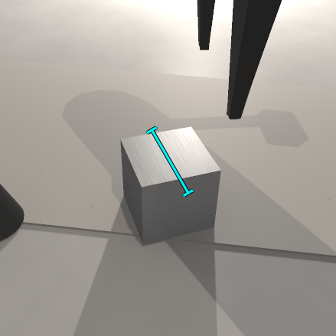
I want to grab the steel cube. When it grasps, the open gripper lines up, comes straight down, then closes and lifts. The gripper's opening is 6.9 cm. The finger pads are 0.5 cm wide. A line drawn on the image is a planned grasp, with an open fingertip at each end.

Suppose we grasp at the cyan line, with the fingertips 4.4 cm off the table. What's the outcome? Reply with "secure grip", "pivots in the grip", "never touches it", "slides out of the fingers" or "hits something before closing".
secure grip
